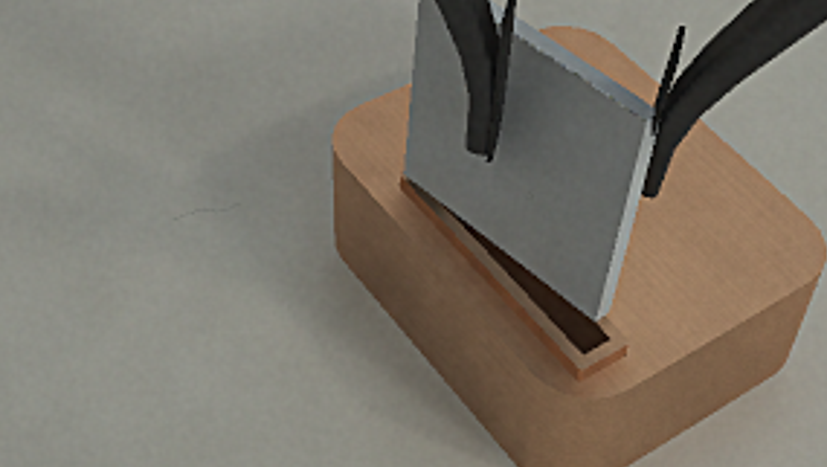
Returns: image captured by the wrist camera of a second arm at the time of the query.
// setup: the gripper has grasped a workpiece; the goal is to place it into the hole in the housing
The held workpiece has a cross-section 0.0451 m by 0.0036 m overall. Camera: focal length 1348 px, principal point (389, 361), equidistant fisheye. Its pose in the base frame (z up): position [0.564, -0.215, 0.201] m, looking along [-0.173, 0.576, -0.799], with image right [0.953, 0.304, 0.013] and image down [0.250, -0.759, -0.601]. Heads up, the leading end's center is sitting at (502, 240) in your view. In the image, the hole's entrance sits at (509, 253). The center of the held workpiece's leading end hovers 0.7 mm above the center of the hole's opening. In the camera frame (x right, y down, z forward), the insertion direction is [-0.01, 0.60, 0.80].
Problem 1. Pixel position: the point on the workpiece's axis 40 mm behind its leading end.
(533, 55)
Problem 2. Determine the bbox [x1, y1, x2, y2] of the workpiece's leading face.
[403, 166, 609, 323]
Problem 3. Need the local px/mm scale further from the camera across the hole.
4.4
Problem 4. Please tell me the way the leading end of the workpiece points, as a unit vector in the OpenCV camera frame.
[-0.06, 0.63, 0.78]
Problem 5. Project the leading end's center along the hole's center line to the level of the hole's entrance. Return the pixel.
(502, 243)
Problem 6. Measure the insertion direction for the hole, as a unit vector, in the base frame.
[0.00, 0.00, -1.00]
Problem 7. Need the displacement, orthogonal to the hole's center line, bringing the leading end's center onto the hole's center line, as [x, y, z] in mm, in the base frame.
[1.7, -1.9, 0.0]
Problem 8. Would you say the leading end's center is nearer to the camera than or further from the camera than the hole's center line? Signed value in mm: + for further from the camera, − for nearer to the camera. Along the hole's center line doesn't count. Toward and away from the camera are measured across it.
+2.1
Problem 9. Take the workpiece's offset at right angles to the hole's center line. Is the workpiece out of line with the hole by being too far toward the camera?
No
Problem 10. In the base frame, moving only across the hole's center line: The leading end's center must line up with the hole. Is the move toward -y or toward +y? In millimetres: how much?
-y, 1.9 mm
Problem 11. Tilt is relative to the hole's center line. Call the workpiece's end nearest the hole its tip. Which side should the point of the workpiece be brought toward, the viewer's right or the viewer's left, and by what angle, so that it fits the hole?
The viewer's right, 2°
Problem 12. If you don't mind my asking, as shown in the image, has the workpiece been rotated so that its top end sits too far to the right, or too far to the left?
Its top end sits 2° too far to the right.
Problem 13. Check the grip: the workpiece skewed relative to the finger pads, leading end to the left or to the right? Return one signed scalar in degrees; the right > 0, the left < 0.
+1
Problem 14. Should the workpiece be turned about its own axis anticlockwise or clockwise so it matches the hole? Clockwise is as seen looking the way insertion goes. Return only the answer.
clockwise
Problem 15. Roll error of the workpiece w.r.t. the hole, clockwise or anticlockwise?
anticlockwise
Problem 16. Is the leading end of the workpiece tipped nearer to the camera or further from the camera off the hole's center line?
nearer
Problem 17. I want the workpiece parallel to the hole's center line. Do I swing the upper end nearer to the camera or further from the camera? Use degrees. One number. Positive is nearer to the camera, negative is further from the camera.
+2
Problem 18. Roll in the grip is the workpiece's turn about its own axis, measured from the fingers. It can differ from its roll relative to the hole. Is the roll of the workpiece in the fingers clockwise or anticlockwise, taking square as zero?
clockwise
